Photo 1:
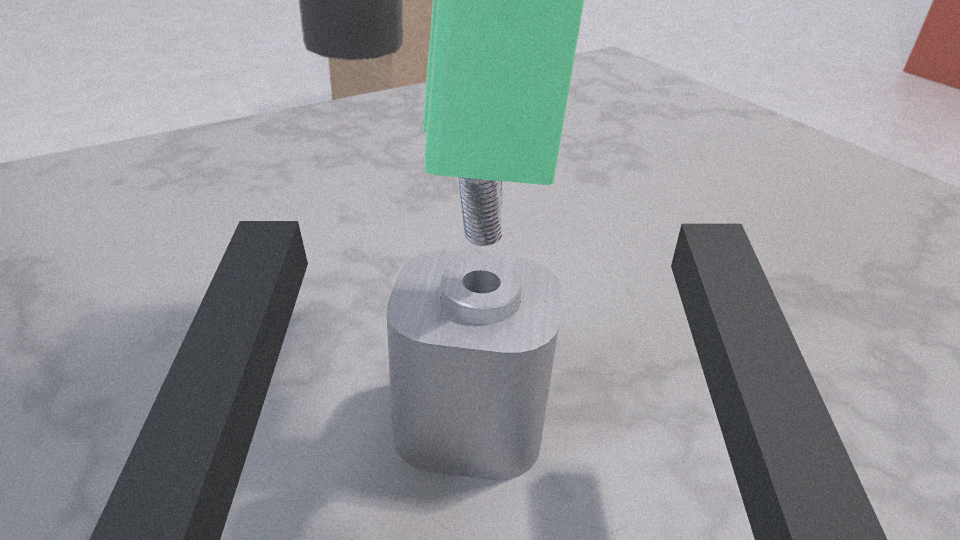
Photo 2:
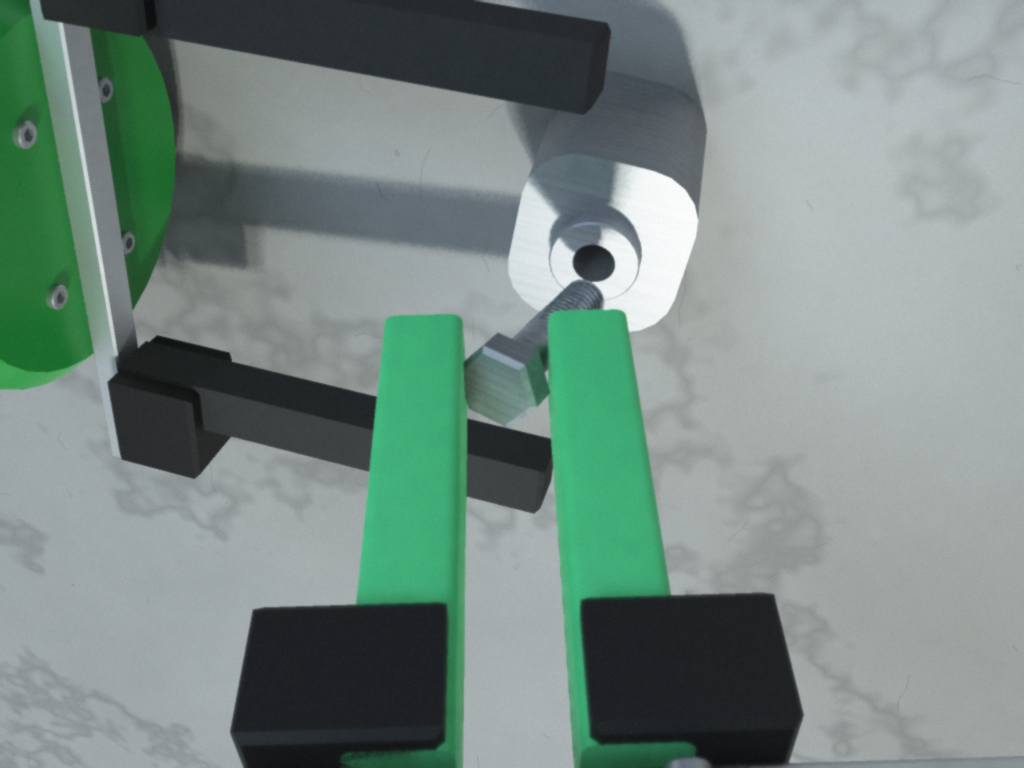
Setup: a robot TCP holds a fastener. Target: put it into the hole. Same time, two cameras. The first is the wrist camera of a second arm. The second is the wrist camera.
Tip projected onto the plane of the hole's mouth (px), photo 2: [593, 263]
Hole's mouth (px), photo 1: [481, 281]
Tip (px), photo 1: [484, 232]
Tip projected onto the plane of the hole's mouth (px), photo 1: [481, 281]
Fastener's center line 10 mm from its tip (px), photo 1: [481, 197]
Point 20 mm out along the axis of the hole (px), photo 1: [486, 199]
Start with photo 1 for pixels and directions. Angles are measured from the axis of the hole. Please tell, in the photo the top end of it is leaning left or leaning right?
left
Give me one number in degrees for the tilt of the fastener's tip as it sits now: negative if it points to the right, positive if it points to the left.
-5°
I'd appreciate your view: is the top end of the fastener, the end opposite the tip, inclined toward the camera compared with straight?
Yes
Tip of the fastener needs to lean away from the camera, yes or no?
No
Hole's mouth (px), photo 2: [593, 263]
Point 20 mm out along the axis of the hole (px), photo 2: [579, 323]
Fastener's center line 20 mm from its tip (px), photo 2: [537, 346]
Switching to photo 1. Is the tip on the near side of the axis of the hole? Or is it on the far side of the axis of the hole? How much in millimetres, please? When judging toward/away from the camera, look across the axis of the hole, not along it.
0.0 mm
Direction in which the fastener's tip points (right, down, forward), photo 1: [0.06, 0.61, 0.79]
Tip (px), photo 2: [585, 298]
